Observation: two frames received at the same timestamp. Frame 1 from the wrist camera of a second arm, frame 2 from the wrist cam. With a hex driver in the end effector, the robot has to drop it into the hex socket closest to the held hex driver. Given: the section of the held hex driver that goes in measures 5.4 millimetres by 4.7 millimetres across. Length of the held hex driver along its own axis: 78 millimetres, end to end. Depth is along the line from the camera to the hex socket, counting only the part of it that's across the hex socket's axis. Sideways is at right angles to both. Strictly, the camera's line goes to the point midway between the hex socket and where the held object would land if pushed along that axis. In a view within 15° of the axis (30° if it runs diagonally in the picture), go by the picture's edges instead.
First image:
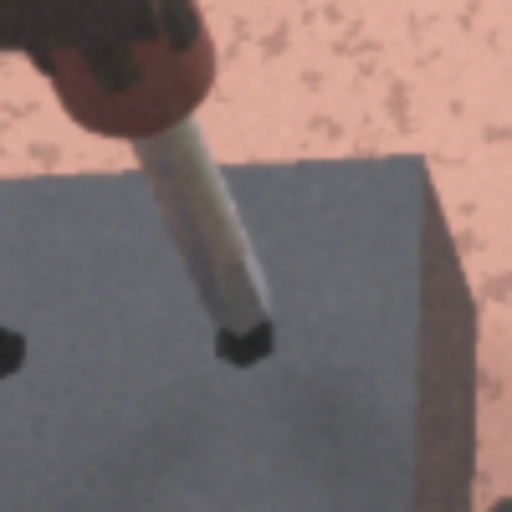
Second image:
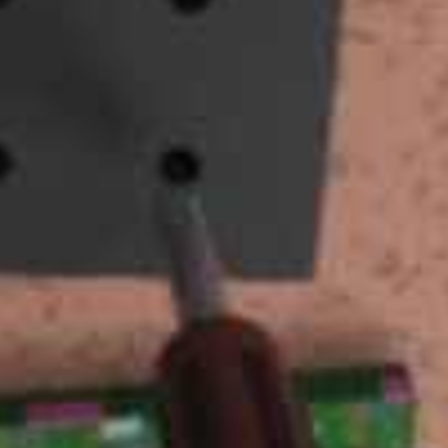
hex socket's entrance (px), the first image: (245, 339)
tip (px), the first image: (242, 309)
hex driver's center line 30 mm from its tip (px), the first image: (154, 112)
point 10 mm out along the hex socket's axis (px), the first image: (218, 286)
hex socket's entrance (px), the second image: (179, 166)
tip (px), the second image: (174, 205)
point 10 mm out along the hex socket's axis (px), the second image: (184, 204)
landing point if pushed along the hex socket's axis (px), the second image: (170, 177)
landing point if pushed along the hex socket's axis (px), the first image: (261, 348)
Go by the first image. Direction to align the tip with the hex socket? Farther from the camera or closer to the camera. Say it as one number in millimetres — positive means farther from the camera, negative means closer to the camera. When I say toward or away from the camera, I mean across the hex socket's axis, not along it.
1.4
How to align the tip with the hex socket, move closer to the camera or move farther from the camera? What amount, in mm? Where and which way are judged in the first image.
farther, 1.4 mm
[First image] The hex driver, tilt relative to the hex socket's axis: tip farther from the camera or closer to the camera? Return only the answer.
closer
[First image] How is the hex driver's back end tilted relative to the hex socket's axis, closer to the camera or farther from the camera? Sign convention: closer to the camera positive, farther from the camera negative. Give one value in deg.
-3
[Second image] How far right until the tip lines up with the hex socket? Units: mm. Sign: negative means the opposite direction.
1.1
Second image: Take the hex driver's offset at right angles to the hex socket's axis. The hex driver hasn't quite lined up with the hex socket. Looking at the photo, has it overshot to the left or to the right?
It has overshot to the left.
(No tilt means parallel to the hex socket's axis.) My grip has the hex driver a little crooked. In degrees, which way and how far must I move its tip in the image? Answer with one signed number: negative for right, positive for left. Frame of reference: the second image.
-3°
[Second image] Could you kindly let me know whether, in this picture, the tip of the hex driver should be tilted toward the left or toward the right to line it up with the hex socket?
The tip should be tilted toward the right.
